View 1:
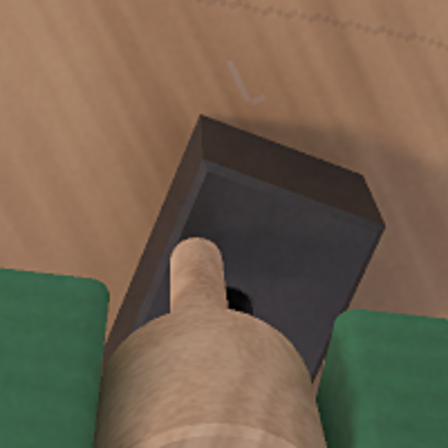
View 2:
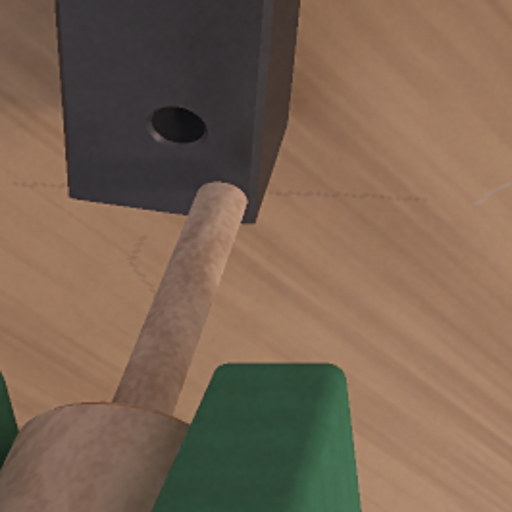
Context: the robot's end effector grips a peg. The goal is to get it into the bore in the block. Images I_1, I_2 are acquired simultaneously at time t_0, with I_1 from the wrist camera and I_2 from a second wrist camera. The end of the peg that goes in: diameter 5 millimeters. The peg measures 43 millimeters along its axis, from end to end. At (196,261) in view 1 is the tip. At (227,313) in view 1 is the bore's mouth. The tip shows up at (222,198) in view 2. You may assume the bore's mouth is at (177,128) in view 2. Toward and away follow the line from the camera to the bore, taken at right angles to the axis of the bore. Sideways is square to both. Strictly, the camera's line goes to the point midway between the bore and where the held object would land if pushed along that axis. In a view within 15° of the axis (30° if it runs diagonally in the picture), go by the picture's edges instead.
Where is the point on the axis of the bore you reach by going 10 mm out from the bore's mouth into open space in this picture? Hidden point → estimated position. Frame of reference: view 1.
(231,362)
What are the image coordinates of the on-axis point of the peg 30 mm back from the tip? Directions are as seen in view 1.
(206,432)
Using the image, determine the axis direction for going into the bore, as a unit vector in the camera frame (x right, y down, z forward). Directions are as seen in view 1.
[-0.02, -0.26, 0.97]
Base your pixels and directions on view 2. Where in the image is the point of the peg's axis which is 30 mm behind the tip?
(105,505)
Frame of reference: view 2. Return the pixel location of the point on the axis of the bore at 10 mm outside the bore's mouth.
(141,206)
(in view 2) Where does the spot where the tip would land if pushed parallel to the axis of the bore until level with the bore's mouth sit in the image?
(231,173)
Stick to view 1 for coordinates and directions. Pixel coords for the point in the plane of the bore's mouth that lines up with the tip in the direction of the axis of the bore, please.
(195,247)
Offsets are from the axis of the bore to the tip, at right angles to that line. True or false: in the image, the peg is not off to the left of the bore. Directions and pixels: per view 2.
True
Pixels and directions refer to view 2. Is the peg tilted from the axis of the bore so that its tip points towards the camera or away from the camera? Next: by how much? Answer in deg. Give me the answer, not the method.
0°
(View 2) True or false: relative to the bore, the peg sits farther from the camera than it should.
True
